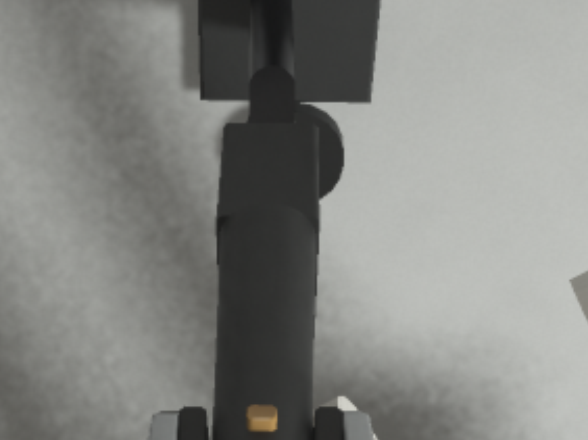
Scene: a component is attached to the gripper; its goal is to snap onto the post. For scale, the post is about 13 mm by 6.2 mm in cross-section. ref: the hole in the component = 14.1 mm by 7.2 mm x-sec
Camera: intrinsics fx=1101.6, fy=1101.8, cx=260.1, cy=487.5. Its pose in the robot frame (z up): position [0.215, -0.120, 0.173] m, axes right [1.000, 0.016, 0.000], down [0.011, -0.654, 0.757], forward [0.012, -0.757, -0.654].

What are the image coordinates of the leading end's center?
[270, 187]

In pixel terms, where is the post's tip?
[271, 111]

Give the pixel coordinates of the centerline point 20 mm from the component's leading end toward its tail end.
[267, 294]

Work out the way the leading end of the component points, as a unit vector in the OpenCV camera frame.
[0.02, -0.76, 0.65]

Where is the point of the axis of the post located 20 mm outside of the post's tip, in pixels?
[272, 198]

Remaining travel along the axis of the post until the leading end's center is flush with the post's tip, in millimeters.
20.7 mm

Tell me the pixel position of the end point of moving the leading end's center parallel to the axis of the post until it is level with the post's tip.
[269, 97]

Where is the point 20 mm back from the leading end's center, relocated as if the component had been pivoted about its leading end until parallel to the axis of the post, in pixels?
[271, 294]

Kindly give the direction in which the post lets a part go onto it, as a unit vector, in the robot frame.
[0.00, 0.00, -1.00]

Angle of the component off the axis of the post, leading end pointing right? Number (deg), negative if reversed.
1.3

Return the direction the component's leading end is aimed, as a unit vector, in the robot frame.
[0.02, 0.01, -1.00]

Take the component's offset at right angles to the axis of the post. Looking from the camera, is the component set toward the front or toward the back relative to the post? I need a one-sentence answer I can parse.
It is set toward the front.

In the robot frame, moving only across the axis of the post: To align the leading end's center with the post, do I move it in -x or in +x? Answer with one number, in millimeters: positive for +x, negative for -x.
0.4

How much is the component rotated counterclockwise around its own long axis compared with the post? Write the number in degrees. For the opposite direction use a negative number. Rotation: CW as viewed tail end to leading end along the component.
0.9
